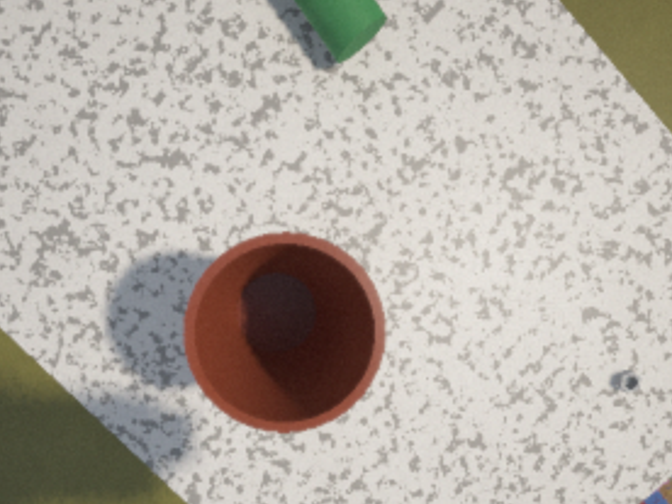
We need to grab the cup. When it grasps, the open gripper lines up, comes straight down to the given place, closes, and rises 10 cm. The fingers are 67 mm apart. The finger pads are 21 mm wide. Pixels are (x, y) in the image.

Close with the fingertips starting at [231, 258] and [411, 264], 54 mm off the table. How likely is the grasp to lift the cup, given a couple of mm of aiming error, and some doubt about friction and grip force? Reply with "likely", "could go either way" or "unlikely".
unlikely
